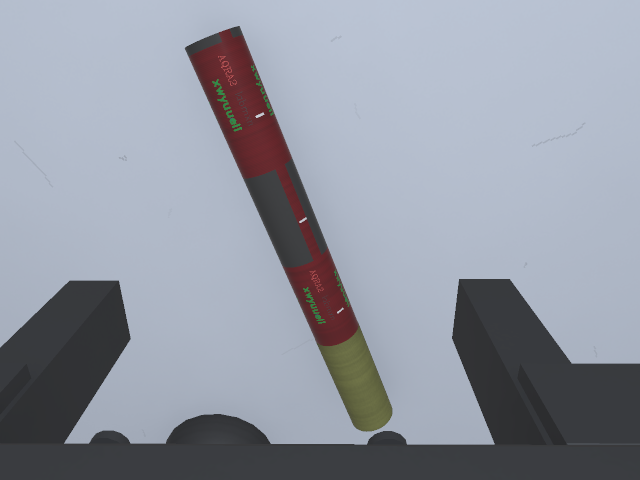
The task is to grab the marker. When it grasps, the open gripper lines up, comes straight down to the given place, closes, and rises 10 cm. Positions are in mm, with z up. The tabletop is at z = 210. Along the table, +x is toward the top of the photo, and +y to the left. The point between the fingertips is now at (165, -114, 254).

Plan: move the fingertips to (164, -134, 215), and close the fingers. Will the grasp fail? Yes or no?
No

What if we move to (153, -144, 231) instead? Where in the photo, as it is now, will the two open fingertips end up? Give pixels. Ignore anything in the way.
(258, 302) and (530, 301)
